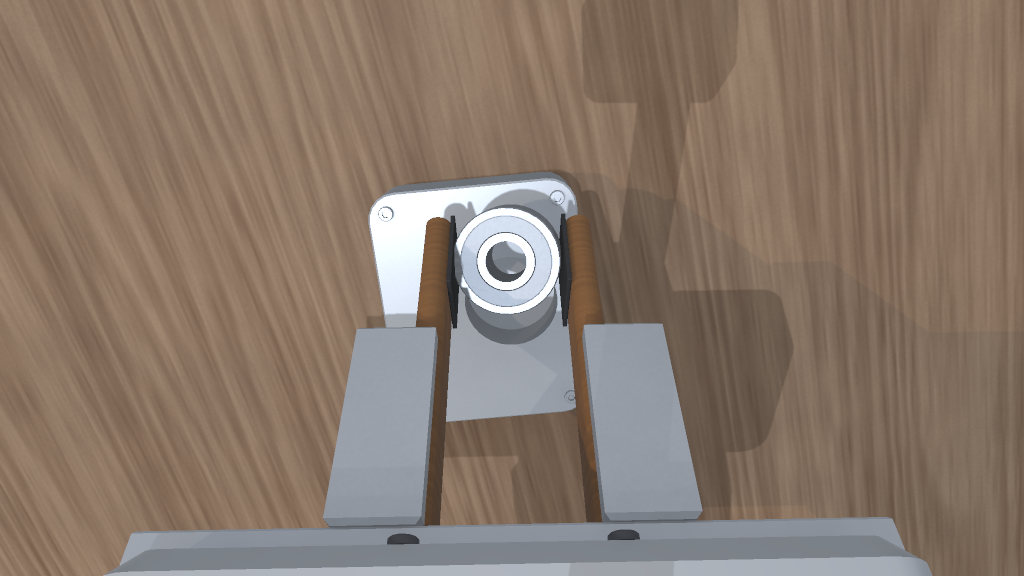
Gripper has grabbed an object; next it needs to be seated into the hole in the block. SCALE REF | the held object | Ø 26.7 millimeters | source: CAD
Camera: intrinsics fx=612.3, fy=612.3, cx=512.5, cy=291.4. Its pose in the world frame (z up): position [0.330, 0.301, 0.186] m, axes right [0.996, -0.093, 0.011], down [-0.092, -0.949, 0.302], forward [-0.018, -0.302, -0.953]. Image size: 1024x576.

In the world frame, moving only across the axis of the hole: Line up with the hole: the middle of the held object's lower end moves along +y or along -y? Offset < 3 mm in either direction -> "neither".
-y
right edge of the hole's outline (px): (557, 300)

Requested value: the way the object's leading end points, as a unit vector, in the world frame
[0.10, -0.12, -0.99]
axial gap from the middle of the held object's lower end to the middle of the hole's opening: 12.5 mm

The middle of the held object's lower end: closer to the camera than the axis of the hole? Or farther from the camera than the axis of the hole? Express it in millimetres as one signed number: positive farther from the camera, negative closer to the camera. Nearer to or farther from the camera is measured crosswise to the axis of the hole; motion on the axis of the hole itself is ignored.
-17.3

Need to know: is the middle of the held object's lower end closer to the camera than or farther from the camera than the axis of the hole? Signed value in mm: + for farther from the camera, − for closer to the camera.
-17.3

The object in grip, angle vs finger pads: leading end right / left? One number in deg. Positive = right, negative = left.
6
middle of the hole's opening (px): (511, 301)
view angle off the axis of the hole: 19°

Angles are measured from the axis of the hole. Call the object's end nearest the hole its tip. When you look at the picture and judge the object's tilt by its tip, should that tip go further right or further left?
The tip should go further left.

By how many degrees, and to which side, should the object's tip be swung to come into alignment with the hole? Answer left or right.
6 degrees, left
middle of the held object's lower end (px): (511, 255)

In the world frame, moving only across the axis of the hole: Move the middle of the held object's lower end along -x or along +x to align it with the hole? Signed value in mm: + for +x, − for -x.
-1.5

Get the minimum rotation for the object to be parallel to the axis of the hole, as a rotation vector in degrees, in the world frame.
[7, 6, 0]
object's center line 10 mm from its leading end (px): (507, 260)

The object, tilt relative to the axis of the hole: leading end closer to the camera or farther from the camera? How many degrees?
7° farther
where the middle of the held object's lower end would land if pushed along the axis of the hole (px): (510, 244)
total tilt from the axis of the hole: 9°
